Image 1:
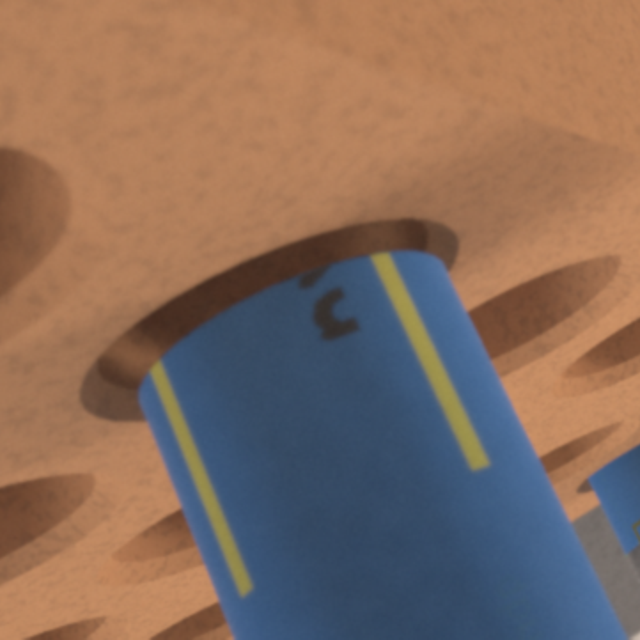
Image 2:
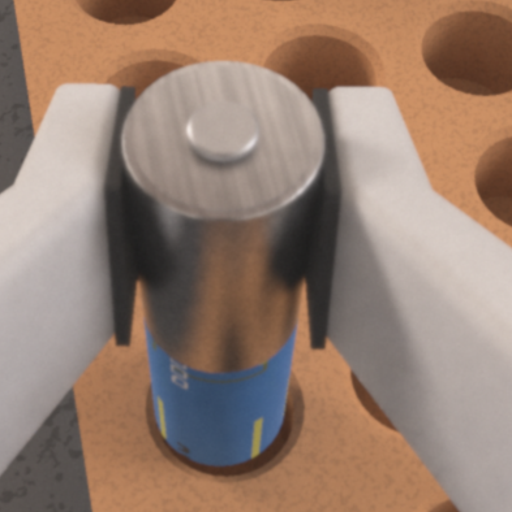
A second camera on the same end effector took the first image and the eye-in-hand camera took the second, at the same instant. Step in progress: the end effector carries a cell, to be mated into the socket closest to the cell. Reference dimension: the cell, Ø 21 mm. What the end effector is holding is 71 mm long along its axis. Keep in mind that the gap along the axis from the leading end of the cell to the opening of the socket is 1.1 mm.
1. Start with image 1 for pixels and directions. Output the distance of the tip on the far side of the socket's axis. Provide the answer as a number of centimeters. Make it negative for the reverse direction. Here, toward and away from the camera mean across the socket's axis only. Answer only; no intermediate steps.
-0.06
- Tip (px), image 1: (297, 331)
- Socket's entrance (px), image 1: (280, 323)
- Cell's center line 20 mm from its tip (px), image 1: (421, 610)
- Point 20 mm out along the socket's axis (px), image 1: (403, 600)
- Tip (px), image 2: (219, 405)
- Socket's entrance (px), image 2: (225, 406)
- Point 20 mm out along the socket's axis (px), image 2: (226, 352)
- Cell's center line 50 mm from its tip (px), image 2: (221, 239)
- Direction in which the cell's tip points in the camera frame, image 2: [0.01, 0.50, 0.87]
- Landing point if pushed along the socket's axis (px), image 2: (219, 408)
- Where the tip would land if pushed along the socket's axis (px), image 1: (290, 316)
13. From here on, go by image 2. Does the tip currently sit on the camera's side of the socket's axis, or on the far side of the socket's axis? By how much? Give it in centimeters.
Camera's side, 0.03 cm
